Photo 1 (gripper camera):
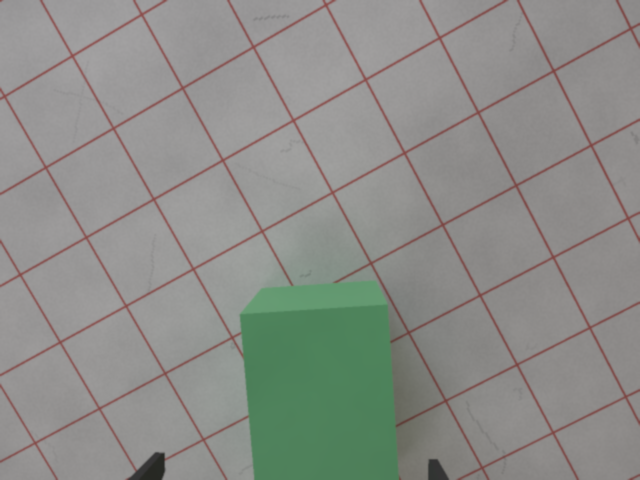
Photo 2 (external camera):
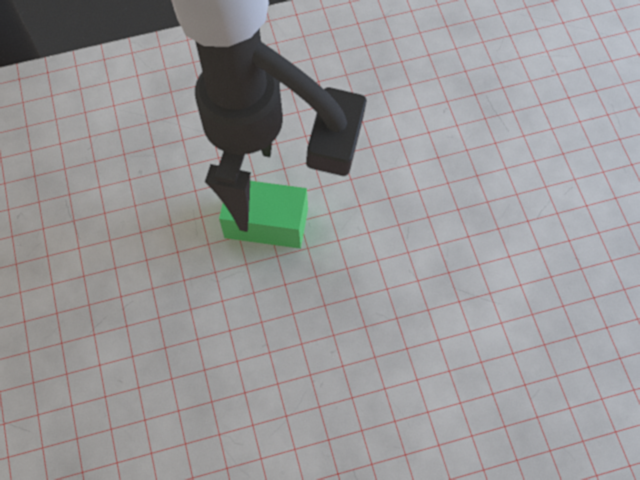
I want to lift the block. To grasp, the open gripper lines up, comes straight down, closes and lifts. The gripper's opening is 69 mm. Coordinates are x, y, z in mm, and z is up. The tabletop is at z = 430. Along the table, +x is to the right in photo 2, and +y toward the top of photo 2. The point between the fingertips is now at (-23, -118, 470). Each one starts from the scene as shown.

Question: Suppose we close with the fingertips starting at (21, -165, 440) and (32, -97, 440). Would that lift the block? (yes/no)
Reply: no

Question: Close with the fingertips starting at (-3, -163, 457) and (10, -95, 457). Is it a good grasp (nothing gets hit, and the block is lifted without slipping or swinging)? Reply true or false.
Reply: true

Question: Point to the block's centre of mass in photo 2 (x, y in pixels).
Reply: (264, 213)

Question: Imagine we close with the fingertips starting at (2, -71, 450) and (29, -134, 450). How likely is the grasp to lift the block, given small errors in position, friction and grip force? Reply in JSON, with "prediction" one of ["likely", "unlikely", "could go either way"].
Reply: {"prediction": "unlikely"}

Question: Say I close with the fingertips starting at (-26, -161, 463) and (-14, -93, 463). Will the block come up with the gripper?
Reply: Yes

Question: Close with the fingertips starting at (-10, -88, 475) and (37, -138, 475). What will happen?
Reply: The fingers miss it, and close on air.

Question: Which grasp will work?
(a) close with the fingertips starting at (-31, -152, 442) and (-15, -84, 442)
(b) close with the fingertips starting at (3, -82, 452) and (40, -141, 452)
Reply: (a)

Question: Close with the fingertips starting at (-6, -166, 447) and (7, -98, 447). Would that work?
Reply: Yes.

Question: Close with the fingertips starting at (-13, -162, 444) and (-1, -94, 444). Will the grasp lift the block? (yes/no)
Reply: yes

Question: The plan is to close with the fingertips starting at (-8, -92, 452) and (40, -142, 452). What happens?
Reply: It slips out as the fingers close.

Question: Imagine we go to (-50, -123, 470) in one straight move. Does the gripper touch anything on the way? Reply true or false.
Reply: false

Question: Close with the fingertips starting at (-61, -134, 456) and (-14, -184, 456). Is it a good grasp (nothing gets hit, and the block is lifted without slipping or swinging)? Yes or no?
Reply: No

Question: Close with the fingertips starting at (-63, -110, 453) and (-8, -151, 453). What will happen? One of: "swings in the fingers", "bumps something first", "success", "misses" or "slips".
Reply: bumps something first
